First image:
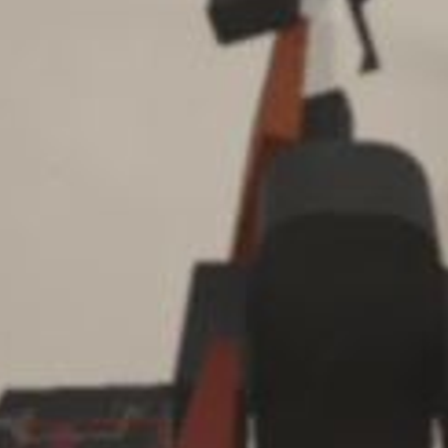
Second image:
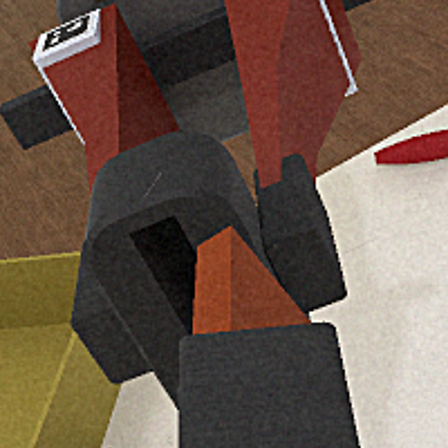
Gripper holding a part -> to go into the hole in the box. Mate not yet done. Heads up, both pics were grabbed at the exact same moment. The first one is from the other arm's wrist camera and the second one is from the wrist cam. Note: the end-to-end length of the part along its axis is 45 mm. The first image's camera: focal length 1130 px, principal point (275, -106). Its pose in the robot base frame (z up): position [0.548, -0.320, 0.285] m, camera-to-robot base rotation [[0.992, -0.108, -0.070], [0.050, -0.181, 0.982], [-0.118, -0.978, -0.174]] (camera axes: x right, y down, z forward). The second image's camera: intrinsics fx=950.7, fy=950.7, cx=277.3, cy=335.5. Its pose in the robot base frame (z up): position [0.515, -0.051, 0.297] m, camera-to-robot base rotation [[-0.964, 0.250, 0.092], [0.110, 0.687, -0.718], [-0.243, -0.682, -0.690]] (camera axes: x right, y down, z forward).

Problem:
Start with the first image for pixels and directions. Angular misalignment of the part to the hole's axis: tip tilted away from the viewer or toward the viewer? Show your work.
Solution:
Tip at (260, 211)
30 mm back along its center line: (274, 115)
If it were straight, that would be at (268, 120)
The difference has a component of 5.4 px toward the viewer
At about 4.89 px/mm, that's 5.4 / 4.89 = 1.1 mm
Its tail end leans asin(1.1 / 30) = 2° that way, so its tip points away from the viewer
=> away

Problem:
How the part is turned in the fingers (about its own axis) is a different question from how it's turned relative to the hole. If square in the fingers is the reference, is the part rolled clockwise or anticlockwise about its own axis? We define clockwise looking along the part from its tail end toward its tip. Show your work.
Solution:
Across its tip, its midline runs from (242, 207) to (278, 215)
Square in the fingers, that would run from (243, 215) to (278, 207)
So it's rolled about 31° anticlockwise
=> anticlockwise

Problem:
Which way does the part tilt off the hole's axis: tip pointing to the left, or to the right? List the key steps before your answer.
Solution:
Tip at (260, 211)
30 mm back along its center line: (274, 115)
If it were straight, that would be at (268, 120)
The difference has a component of 5.7 px to the right
At about 5.48 px/mm, that's 5.7 / 5.48 = 1.0 mm
Its tail end leans asin(1.0 / 30) = 2° that way, so its tip points to the left
=> left

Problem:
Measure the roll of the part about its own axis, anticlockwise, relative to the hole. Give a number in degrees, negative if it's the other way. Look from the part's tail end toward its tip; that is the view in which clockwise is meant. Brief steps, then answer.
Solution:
Across its tip, its midline runs from (242, 207) to (278, 215)
Matched to the hole, that would run from (242, 210) to (279, 212)
So it's rolled about 12° anticlockwise
=> 12
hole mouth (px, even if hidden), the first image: (341, 248)
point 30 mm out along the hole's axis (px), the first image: (337, 148)
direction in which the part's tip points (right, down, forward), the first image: [-0.07, 0.32, -0.94]
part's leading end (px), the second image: (272, 303)
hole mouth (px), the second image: (195, 300)
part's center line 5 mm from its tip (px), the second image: (273, 323)
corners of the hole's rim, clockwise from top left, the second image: (128, 234), (174, 215), (255, 359), (213, 375)
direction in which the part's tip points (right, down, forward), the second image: [-0.04, -0.59, 0.81]
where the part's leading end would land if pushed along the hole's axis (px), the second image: (267, 270)
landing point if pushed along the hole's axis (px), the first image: (257, 244)

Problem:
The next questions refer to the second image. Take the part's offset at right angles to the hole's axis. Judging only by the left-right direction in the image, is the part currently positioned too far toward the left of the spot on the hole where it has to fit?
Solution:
No

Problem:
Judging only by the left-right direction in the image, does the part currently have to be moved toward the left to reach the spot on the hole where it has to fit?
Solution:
Yes
